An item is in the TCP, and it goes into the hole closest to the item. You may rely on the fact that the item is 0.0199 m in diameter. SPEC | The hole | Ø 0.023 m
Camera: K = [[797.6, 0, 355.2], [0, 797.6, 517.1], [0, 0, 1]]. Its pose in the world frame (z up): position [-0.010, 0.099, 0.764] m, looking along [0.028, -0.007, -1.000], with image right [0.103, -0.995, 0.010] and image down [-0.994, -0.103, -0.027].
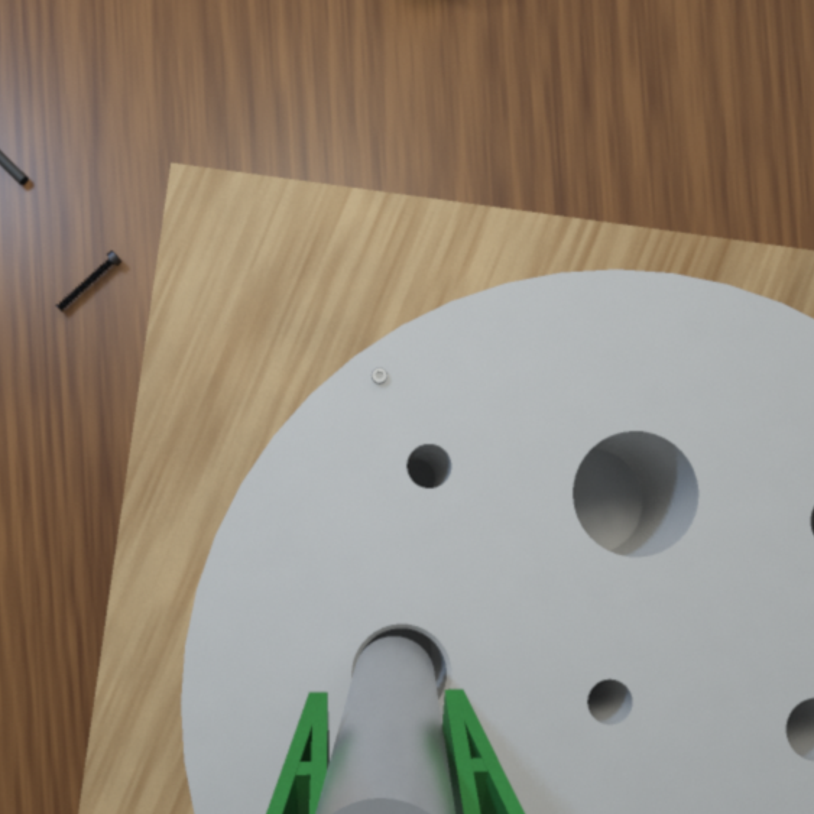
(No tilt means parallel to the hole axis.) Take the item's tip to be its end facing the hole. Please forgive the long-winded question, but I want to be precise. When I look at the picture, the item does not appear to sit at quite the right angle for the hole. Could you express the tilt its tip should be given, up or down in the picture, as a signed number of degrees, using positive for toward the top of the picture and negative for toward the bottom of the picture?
-4°
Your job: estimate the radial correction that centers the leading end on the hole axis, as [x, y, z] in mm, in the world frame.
[0.3, -2.0, 0.0]
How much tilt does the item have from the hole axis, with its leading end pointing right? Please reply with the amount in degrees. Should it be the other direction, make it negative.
4
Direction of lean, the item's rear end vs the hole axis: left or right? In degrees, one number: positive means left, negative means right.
4
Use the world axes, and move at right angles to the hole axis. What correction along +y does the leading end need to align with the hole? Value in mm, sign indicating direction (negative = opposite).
-2.0
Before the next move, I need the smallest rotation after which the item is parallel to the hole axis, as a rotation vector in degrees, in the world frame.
[4, 5, 0]
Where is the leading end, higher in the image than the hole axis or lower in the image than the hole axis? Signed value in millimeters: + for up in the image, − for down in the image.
-0.1
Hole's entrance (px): (401,674)
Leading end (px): (394,676)
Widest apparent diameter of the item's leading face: 81 px
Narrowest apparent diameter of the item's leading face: 78 px
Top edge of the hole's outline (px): (401,628)
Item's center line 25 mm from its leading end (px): (392,704)
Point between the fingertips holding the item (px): (385,719)
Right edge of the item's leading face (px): (434,677)
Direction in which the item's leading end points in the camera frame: [0.06, -0.05, 1.00]
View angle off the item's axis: 14°
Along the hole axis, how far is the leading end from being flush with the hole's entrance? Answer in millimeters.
Hard to tell when looking along the axis: probably 0 to 21 mm. A side view would help.
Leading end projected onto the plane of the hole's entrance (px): (393,674)
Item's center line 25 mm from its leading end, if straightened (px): (400,696)
